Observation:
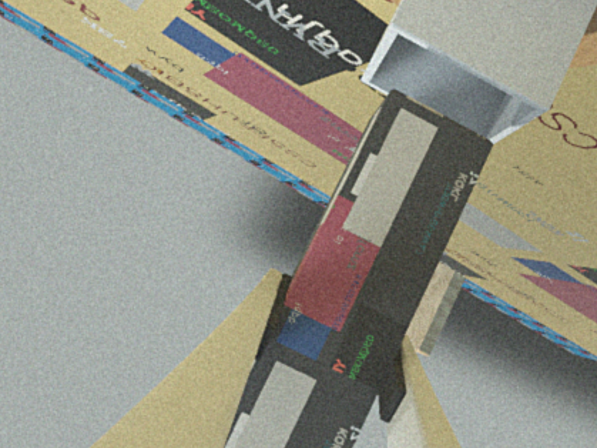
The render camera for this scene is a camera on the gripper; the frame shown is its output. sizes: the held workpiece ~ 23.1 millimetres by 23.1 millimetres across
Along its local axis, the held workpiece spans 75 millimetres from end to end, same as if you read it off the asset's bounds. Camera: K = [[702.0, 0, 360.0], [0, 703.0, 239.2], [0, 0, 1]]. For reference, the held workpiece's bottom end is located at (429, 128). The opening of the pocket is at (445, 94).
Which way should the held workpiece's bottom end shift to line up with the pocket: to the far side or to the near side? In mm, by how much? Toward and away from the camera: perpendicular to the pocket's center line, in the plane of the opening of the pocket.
Far side, 1 mm
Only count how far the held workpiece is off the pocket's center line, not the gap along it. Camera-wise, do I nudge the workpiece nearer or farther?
farther
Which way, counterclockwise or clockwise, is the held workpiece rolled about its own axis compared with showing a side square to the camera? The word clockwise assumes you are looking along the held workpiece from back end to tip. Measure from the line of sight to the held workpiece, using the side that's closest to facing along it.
Clockwise
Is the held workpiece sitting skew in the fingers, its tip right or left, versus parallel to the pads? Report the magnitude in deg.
0 degrees
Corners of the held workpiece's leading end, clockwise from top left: (395, 88), (490, 140), (457, 161), (374, 117)
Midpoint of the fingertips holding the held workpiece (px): (333, 313)
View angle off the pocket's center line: 68 degrees
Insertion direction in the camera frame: [0.43, -0.89, 0.15]
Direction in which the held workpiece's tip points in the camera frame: [0.43, -0.89, 0.15]
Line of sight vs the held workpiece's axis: 71 degrees
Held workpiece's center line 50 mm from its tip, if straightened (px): (325, 342)
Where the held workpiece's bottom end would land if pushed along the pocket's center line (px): (446, 92)
